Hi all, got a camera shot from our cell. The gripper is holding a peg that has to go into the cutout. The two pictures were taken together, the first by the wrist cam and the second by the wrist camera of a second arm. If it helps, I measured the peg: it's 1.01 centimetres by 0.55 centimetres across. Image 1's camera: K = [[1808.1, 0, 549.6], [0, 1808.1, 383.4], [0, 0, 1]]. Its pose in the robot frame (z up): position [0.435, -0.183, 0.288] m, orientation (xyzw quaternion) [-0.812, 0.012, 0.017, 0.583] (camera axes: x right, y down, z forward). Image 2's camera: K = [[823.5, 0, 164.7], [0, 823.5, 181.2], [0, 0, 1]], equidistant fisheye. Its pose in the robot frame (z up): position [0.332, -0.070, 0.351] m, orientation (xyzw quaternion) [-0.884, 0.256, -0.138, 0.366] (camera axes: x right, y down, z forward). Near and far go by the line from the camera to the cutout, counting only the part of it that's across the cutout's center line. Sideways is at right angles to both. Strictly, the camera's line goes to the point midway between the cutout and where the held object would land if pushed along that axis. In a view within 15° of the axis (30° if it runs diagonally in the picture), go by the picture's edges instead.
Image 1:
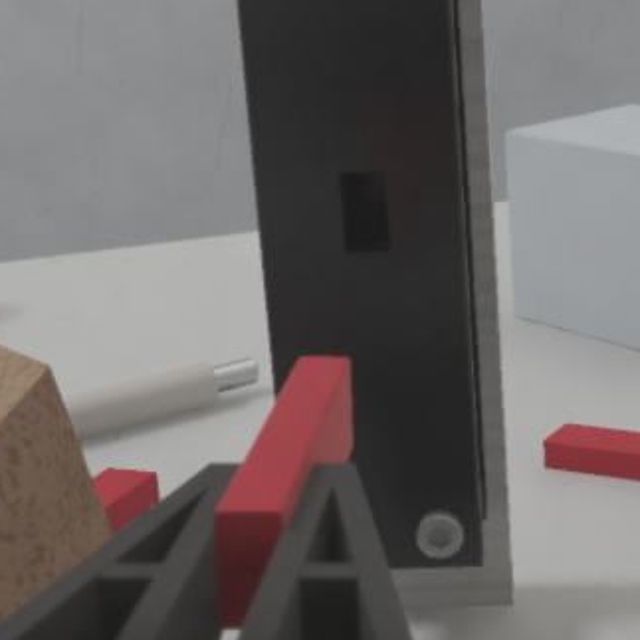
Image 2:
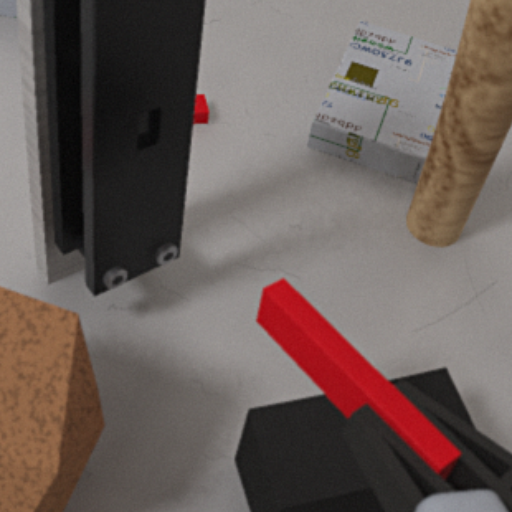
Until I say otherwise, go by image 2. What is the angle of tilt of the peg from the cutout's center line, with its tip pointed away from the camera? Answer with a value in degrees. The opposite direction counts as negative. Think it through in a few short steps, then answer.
Tip at [270, 299]
30 mm back along its center line: [372, 405]
If it were straight, that would be at [370, 409]
The difference has a component of 1.9 px closer to the camera
At about 1.31 px/mm, that's 1.9 / 1.31 = 1.5 mm
Its tail end leans asin(1.5 / 30) = 3° that way, so its tip points farther from the camera
Answer: 3
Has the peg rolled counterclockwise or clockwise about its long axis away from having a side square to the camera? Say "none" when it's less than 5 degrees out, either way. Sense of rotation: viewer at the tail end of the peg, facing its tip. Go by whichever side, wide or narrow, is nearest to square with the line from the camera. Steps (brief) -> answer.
Across its tip, its midline runs from [259, 305] to [280, 294]
Square to the camera, that would run from [260, 309] to [280, 290]
So it's rolled about 35° clockwise
Answer: clockwise
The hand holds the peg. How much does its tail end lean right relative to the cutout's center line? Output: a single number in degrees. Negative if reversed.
2
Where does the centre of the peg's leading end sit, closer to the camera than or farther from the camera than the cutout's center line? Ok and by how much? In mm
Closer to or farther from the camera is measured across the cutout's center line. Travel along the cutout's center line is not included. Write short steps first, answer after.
Image 2: tip at [270, 299], cutout at [149, 129]
Image 1: tip at [325, 403], cutout at [364, 212]
Let g be the gap along the axis, d the offset away from image 2's camera, and s the offset to the right in image 2
s ≈ -5.8 mm
In image 2 it looks 40.2 mm out along the axis: 0.78 g + 0.62 d + 0.01 s = 40.2
In image 1 it looks 4.0 mm across the axis (right is positive): 0.86 d + 0.51 s = 4.0
Solving: g = 45.2 mm, d = 8.1 mm
Answer: 8.1 mm farther
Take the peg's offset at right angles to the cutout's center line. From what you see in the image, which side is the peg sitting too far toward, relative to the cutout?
The left
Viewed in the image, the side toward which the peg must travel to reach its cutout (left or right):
Right
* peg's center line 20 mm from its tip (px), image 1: [299, 461]
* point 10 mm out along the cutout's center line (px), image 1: [356, 231]
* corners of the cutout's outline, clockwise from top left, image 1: [338, 173], [384, 171], [390, 251], [345, 253]
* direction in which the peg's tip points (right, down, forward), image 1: [0.00, -0.27, 0.96]
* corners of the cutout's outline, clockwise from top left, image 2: [138, 114], [161, 106], [159, 143], [136, 151]
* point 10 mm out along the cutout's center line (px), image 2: [175, 156]
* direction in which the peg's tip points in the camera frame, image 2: [-0.55, -0.56, 0.62]
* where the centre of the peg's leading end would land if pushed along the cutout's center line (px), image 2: [145, 163]
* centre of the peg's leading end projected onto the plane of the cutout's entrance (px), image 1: [366, 288]
